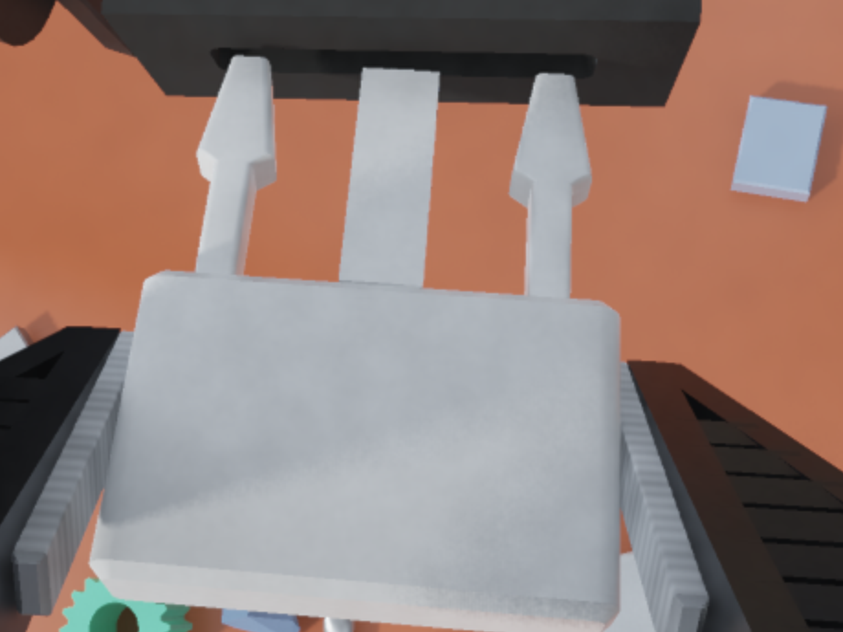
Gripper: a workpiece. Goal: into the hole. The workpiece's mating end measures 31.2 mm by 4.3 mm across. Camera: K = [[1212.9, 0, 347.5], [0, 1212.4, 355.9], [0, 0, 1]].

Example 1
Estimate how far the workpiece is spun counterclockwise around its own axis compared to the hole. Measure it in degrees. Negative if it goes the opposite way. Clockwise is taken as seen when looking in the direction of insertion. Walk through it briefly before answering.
Across its leading end, its midline runs from (234, 72) to (571, 92)
Matched to the hole, that would run from (235, 79) to (572, 85)
So it's rolled about 4° clockwise
Final answer: -4
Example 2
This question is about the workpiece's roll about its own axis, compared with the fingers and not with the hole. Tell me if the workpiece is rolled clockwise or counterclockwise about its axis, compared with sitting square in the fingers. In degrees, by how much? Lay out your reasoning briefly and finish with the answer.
Across its leading end, its midline runs from (234, 72) to (571, 92)
Square in the fingers, that would run from (233, 68) to (570, 96)
So it's rolled about 2° counterclockwise
Final answer: 2° counterclockwise
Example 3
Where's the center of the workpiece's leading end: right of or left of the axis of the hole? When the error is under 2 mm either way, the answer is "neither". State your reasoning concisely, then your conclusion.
Leading end at (401, 82), hole at (401, 63)
Gap along the axis ≈ 2.5 mm
Pushed straight in, it lands at (403, 53)
Its miss has a component of 1.3 px right
Scale that way ≈ 11.89 px/mm
Offset = 1.3 / 11.89 = 0.1 mm
Final answer: neither
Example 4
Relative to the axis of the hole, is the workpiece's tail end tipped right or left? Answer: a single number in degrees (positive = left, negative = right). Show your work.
Leading end at (401, 82)
30 mm back along its center line: (369, 412)
If it were straight, that would be at (379, 443)
The difference has a component of 11.4 px left
At about 13.14 px/mm, that's 11.4 / 13.14 = 0.9 mm
Its tail end leans asin(0.9 / 30) = 2° that way, so its leading end points right
Final answer: 2
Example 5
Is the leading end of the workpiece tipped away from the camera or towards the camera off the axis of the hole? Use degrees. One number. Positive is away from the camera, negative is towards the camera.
19
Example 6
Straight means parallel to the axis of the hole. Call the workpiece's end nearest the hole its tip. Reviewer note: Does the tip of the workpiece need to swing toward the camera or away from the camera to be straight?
The tip needs to swing 19° toward the camera.
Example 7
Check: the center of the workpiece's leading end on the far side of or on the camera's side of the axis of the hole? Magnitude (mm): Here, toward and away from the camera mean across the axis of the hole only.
2.3 mm to the camera's side
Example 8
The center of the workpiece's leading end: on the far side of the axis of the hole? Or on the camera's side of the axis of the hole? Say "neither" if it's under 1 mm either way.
camera's side
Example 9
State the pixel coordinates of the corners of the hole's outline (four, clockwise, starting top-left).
(206, 47), (598, 54), (593, 79), (221, 71)
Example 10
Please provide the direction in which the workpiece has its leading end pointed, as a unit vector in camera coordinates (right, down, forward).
[0.10, -0.89, 0.44]
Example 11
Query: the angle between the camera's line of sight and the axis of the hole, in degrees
69
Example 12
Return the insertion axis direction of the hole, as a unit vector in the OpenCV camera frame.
[0.06, -0.99, 0.12]
